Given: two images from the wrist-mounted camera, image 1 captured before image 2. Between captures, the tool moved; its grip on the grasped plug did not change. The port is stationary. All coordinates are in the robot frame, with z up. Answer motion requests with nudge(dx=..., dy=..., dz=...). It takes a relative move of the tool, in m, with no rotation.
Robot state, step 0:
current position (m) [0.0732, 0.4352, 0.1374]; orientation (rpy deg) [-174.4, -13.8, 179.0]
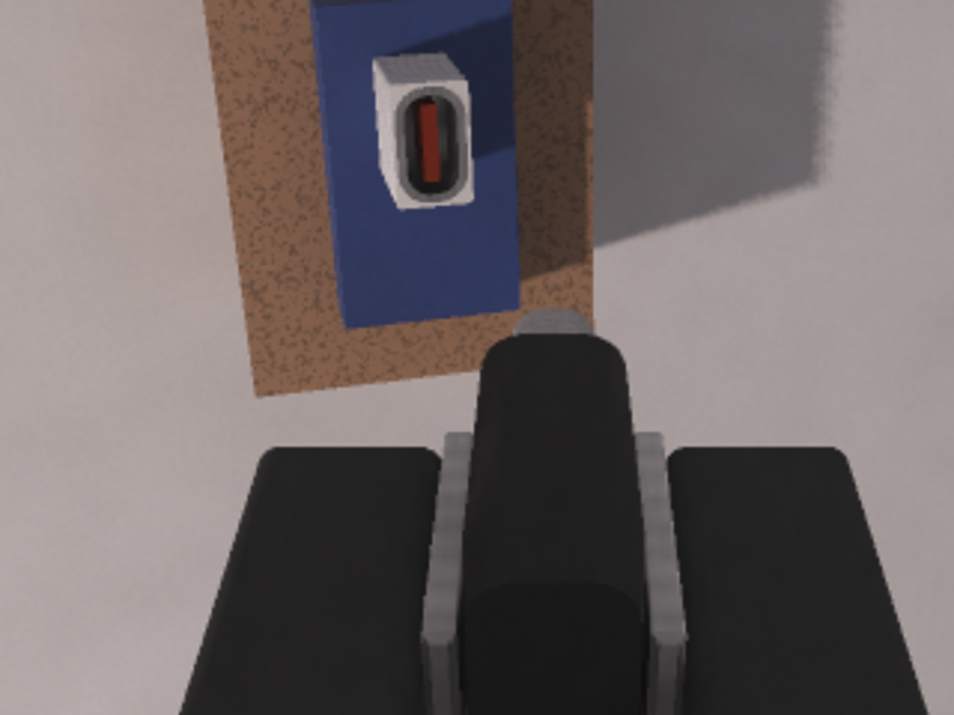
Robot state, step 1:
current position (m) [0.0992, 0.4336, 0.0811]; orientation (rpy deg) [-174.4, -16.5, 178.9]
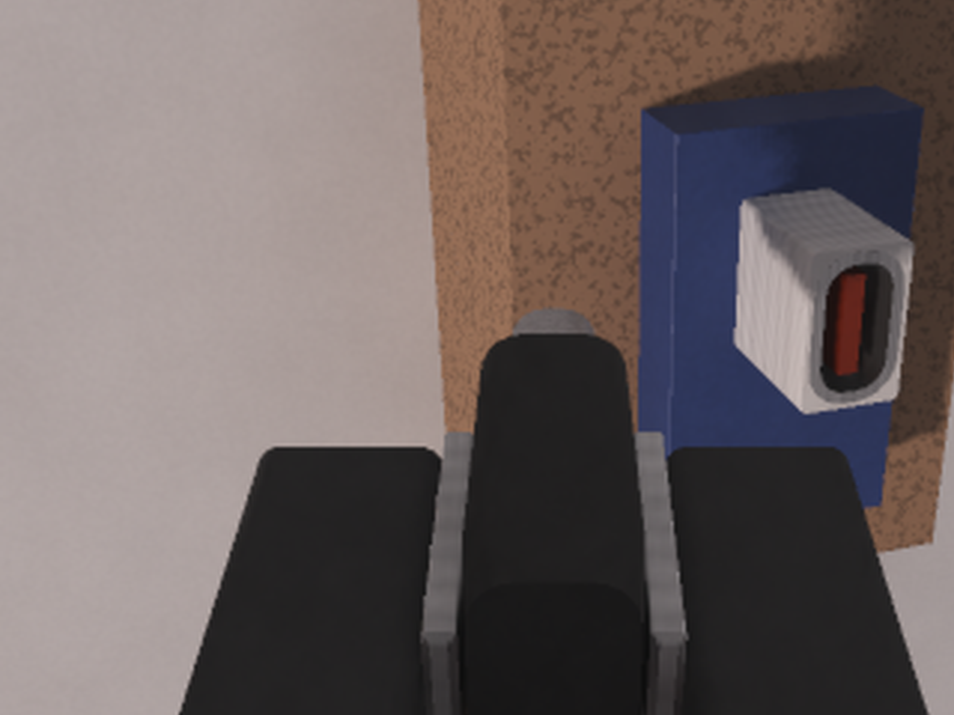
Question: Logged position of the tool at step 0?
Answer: [0.0732, 0.4352, 0.1374]
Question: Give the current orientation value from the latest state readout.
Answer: [-174.4, -16.5, 178.9]
